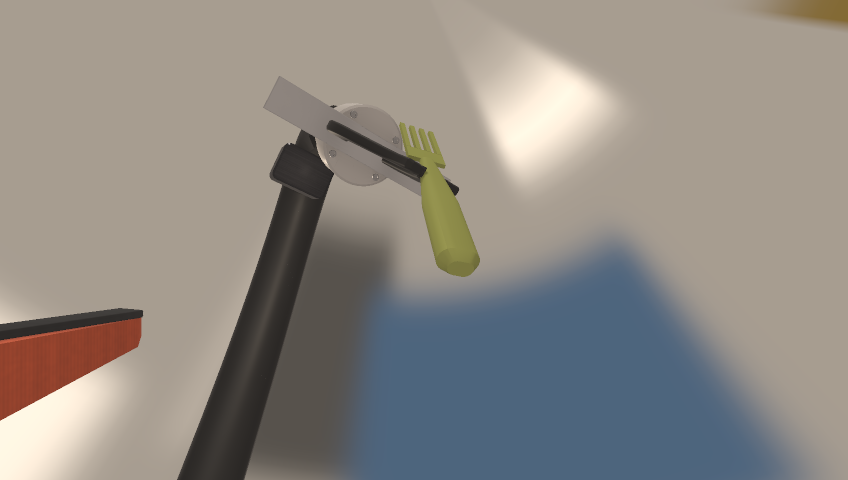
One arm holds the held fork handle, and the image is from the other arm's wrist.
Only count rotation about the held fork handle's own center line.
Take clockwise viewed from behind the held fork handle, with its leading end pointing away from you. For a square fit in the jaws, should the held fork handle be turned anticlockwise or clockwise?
anticlockwise

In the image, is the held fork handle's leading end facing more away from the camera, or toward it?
toward

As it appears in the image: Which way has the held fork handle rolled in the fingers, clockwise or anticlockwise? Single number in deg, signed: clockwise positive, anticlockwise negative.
-16
